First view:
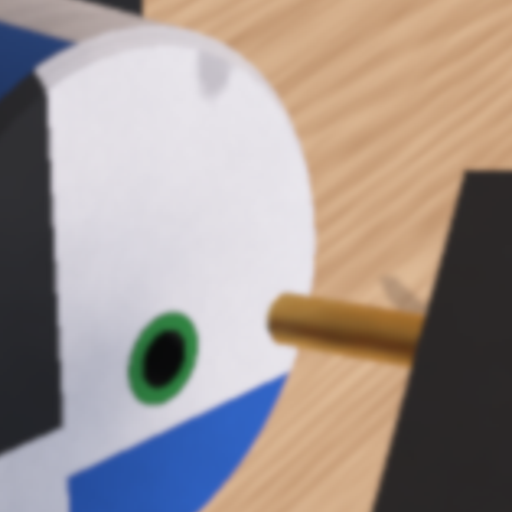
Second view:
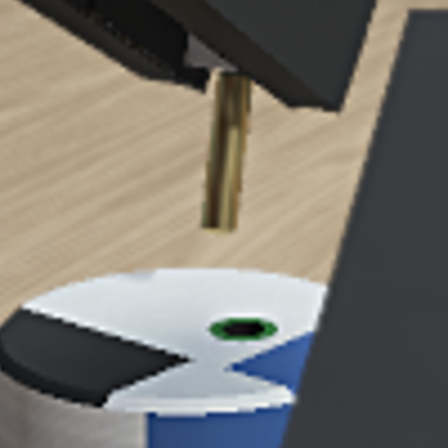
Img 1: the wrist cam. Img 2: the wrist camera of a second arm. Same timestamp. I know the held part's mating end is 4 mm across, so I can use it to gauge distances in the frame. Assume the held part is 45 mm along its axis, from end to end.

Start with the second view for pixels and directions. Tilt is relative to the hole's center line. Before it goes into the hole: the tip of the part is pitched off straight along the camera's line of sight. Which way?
Toward the lens

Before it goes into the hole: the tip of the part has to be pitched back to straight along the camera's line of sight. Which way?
Away from the lens

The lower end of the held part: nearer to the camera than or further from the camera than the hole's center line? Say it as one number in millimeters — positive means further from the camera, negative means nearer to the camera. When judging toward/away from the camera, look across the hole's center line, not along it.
5.2

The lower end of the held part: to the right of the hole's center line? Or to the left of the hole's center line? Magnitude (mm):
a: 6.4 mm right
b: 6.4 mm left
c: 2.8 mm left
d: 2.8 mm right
c

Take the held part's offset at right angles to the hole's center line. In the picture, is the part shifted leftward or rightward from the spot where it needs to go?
It's shifted leftward.

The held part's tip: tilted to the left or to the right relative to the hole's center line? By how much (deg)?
6° left

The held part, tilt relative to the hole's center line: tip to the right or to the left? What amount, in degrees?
6° left
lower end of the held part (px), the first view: (275, 316)
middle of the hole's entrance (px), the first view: (163, 358)
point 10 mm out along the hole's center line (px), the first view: (262, 395)
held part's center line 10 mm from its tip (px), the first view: (397, 337)
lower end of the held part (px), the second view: (217, 232)
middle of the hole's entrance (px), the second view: (243, 329)
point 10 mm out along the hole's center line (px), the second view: (243, 242)
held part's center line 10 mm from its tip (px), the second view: (227, 142)
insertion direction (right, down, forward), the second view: [-0.05, 0.96, 0.28]
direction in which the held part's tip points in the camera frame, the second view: [-0.12, 0.99, 0.07]
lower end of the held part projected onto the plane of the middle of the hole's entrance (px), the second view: (217, 313)
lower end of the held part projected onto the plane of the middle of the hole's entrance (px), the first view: (181, 283)

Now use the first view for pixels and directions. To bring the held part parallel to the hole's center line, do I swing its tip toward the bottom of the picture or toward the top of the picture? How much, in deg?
9° up

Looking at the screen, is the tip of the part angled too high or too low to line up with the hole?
Too low
